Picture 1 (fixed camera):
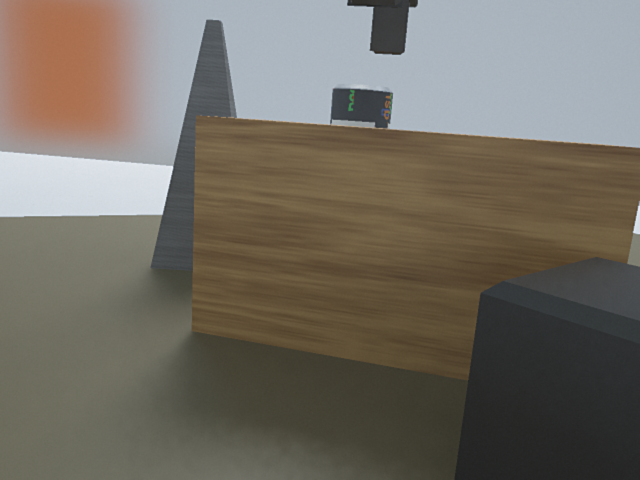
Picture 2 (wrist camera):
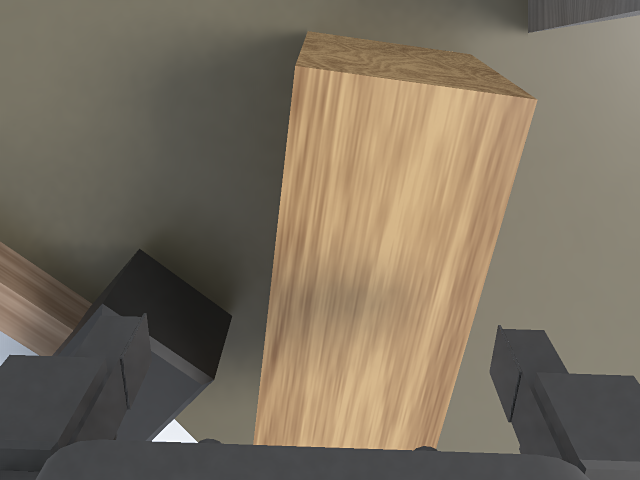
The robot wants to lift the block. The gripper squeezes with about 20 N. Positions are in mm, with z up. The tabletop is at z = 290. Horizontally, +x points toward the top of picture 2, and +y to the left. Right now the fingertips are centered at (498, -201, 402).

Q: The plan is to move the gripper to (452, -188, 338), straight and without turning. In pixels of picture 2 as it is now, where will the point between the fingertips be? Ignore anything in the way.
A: (289, 344)

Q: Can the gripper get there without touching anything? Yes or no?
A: No

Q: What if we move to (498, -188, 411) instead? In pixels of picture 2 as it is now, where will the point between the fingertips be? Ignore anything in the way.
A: (264, 363)

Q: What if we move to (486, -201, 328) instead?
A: (324, 253)
